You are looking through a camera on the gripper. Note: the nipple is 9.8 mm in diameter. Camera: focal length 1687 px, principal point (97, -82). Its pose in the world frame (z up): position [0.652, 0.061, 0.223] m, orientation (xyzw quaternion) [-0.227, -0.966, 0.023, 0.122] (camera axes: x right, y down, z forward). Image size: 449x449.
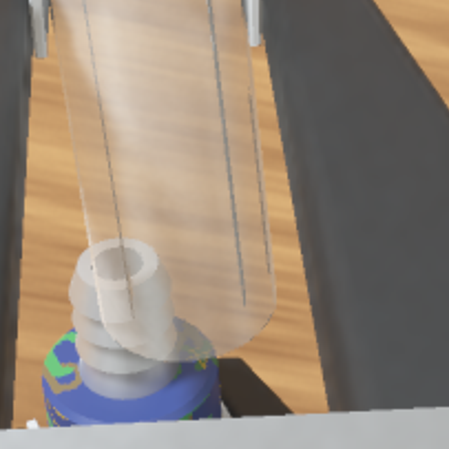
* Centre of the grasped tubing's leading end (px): (188, 303)
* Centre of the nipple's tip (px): (117, 263)
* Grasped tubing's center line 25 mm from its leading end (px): (155, 61)
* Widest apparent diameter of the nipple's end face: 81 px
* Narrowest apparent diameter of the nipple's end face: 51 px
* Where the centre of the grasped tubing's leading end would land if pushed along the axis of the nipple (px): (189, 320)
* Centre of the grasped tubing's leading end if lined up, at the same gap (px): (115, 246)
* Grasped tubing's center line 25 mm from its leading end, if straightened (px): (166, 61)

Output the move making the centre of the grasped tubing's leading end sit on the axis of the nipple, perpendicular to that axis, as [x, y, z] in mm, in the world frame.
[2.0, -5.7, -8.9]

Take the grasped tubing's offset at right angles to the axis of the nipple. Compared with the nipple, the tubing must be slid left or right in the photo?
Left

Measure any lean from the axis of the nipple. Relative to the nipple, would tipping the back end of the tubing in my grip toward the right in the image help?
Yes

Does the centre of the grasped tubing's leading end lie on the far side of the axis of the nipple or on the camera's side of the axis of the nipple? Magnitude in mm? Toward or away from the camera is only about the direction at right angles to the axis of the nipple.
Camera's side, 8.9 mm

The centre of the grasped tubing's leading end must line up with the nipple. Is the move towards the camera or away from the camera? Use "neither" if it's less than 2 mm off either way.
Away

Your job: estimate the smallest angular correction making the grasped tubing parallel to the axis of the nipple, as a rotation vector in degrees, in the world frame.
[-1, -1, -2]
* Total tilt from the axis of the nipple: 2°
